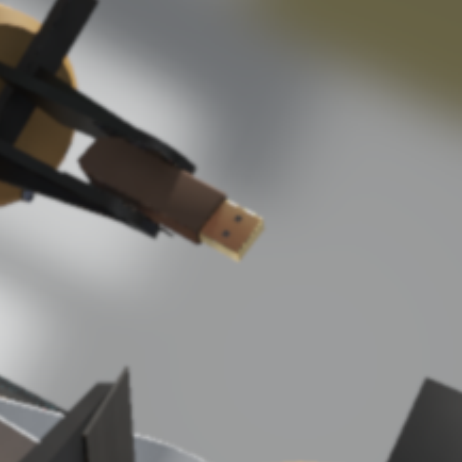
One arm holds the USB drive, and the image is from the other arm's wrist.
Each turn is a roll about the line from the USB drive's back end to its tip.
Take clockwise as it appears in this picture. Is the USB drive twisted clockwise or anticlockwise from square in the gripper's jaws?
clockwise
